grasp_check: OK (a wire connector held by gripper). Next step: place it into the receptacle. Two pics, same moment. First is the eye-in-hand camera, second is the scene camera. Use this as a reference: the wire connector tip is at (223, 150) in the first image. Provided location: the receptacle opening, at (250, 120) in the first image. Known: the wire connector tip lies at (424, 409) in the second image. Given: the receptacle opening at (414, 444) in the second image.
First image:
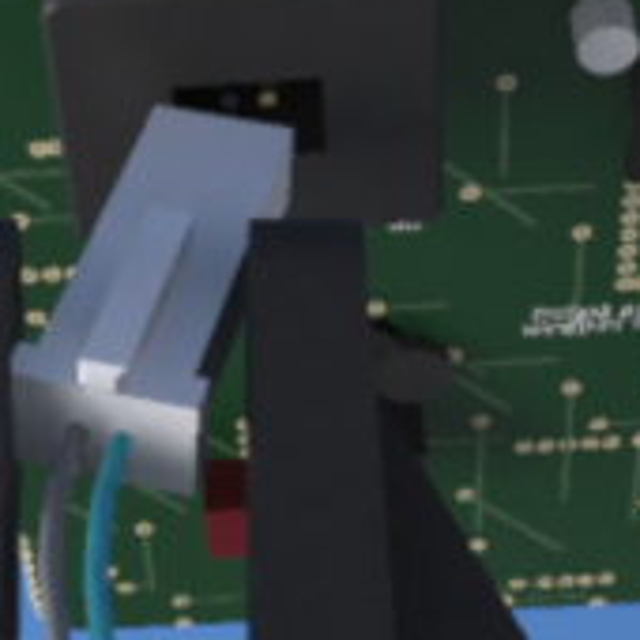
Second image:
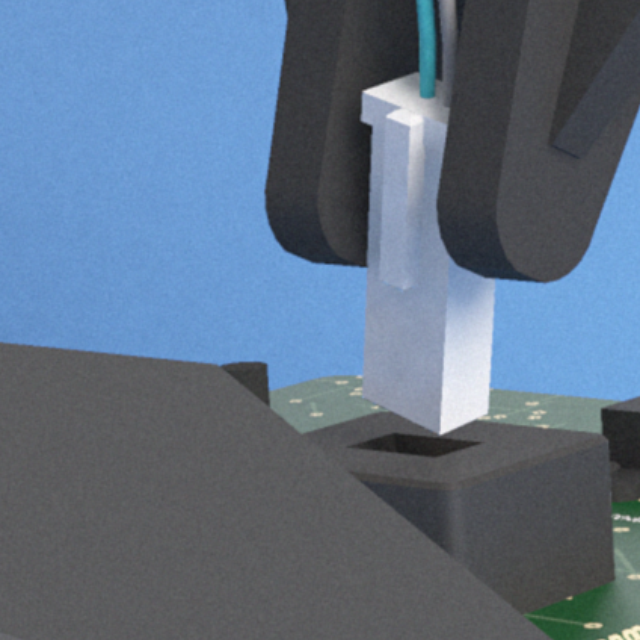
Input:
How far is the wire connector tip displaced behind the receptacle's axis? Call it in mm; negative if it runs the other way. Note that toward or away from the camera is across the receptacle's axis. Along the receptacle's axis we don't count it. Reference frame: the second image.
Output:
-1.2
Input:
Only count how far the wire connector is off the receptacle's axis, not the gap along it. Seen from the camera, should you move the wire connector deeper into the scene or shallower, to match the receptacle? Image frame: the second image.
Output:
Deeper
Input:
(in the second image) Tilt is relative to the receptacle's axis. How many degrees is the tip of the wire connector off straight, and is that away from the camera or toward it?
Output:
17°, away from the camera
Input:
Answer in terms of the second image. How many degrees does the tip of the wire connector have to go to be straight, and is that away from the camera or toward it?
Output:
17°, toward the camera
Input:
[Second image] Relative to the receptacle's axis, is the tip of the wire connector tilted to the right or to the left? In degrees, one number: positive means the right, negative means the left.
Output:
-5
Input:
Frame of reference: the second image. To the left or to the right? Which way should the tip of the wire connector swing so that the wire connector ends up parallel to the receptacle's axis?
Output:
right
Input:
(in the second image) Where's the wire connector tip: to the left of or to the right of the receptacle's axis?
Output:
right
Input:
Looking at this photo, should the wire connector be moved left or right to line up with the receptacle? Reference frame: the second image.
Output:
It should be moved left.
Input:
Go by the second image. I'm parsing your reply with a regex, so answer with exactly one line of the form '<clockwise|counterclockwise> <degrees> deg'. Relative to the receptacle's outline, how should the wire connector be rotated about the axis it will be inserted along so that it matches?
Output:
counterclockwise 5 deg
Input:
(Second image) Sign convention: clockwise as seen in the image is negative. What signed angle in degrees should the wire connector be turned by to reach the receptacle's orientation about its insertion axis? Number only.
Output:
5
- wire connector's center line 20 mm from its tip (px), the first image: (111, 407)
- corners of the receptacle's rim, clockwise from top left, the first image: (170, 87), (323, 77), (326, 152), (178, 161)
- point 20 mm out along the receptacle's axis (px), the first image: (263, 422)
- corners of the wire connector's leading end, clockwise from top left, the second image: (362, 400), (409, 380), (487, 417), (439, 438)
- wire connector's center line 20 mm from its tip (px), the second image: (437, 127)
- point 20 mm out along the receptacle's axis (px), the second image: (396, 144)
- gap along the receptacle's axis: 2.6 mm
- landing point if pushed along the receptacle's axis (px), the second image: (426, 448)
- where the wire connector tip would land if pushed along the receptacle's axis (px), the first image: (222, 115)
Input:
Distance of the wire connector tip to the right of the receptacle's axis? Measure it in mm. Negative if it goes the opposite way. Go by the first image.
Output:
-1.4
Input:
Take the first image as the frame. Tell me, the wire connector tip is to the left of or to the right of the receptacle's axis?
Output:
left
